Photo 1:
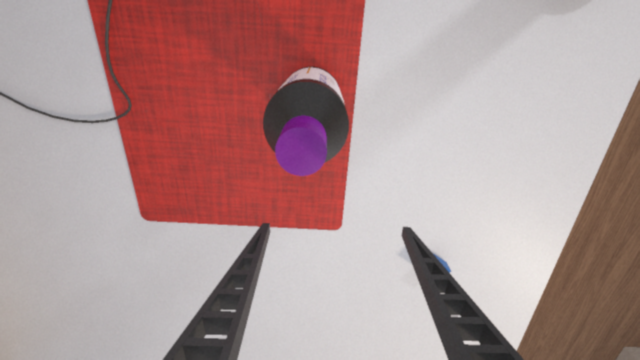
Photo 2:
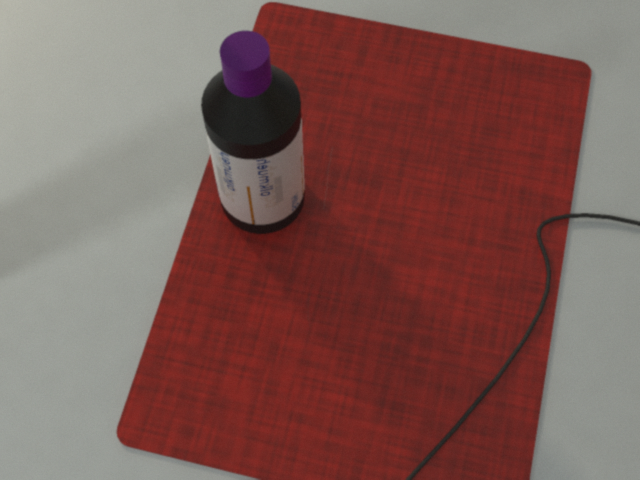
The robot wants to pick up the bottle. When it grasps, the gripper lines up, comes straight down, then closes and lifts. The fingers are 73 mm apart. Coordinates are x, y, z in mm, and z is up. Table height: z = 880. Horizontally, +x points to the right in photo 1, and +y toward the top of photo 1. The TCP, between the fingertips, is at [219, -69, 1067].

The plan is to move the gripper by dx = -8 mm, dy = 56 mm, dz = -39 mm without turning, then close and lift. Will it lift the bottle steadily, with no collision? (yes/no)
no

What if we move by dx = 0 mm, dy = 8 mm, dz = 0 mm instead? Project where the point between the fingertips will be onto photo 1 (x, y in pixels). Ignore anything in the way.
[336, 217]

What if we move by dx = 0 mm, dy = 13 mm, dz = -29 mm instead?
[334, 185]

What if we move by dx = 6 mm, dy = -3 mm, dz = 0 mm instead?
[346, 233]

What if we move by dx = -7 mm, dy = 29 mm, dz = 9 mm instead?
[323, 191]
